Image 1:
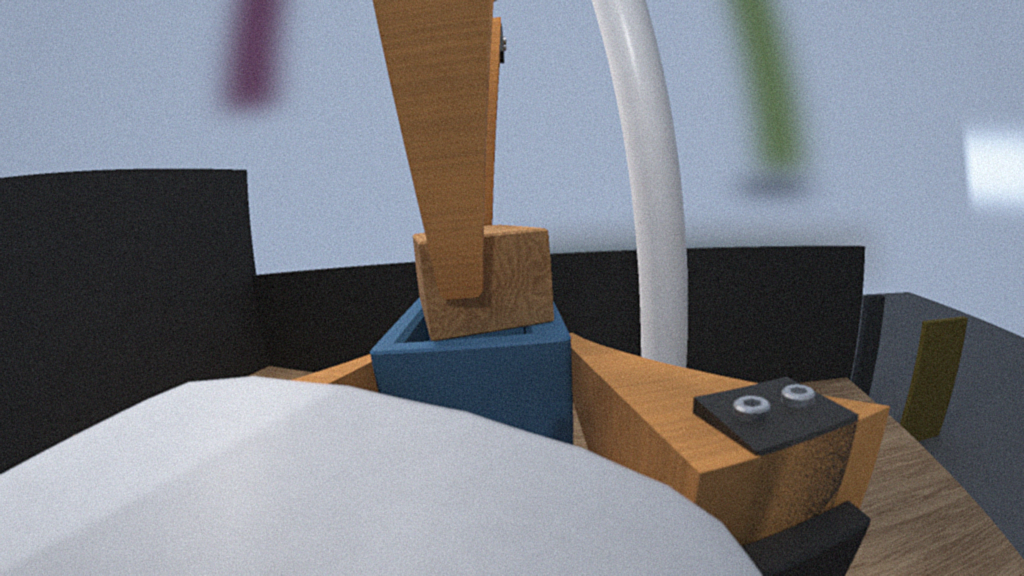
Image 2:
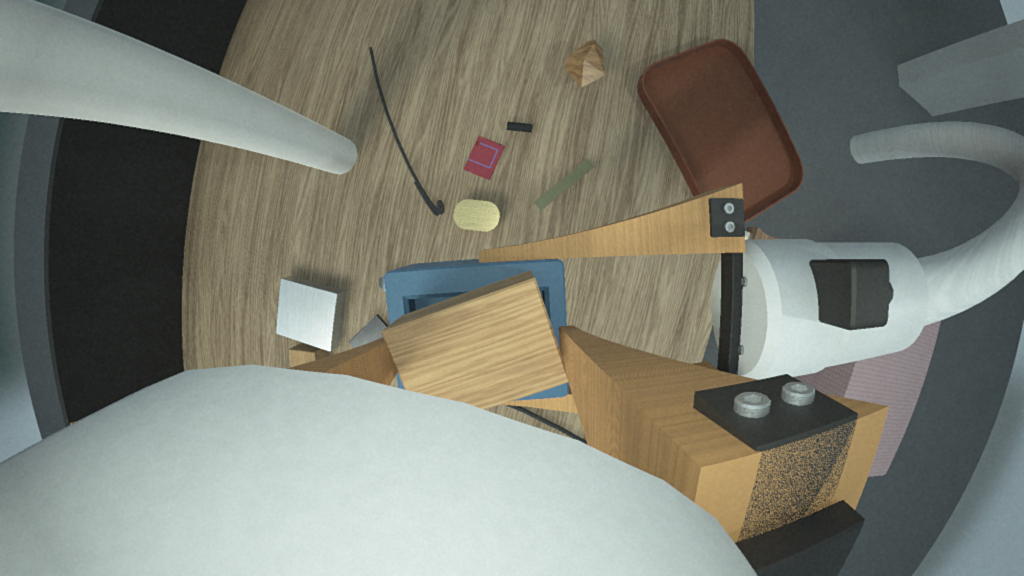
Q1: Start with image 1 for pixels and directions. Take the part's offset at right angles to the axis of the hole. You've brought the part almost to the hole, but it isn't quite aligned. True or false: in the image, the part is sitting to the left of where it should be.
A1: False
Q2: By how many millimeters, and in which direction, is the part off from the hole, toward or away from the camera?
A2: 1.7 mm toward the camera
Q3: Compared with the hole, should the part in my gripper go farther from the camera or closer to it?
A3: It should go farther from the camera.
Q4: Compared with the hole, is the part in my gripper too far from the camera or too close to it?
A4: It's too close to the camera.
